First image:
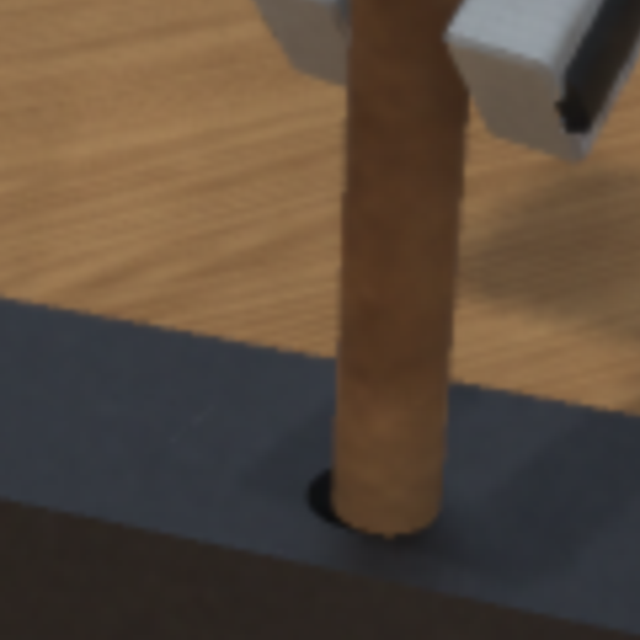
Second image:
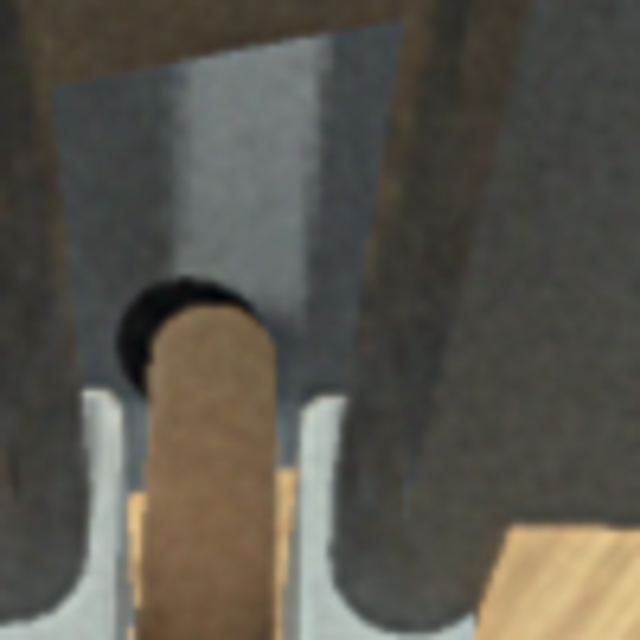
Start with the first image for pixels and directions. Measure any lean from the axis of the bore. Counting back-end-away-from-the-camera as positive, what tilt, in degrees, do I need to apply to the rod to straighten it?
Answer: 5 degrees
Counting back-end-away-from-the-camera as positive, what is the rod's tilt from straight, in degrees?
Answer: -5 degrees
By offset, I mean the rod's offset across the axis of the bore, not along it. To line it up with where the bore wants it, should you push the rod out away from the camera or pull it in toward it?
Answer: Push out
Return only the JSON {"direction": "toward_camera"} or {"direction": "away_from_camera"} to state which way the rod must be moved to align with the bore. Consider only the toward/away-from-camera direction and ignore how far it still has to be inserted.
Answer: {"direction": "away_from_camera"}
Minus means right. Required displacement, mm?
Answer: 1 mm
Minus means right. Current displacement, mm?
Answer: -1 mm
